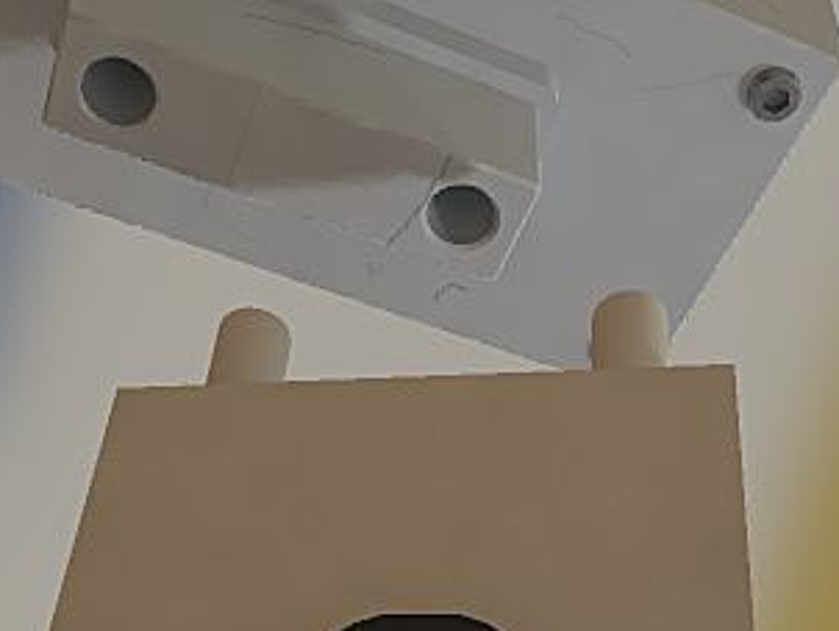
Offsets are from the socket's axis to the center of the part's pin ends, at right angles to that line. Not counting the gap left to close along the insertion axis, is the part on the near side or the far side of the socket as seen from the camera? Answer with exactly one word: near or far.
far
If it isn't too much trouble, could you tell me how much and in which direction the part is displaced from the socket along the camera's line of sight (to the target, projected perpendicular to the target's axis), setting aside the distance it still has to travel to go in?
3.5 mm away from the camera
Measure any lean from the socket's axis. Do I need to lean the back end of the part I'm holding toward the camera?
Yes.
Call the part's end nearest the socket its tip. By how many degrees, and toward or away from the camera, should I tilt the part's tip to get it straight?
3 degrees, away from the camera.
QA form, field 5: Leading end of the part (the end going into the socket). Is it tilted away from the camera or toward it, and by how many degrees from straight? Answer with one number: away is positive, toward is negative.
-3°
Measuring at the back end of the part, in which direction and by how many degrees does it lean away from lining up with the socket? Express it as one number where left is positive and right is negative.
+2°
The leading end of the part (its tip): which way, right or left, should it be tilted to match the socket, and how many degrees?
Left, 2°
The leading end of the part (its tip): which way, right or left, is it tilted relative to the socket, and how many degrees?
Right, 2°
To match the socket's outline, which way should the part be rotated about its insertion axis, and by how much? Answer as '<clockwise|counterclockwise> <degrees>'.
clockwise 28
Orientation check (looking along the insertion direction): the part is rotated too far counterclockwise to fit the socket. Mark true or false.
True
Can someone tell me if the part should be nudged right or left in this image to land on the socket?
It should be nudged left.
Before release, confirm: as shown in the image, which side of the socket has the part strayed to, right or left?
Right
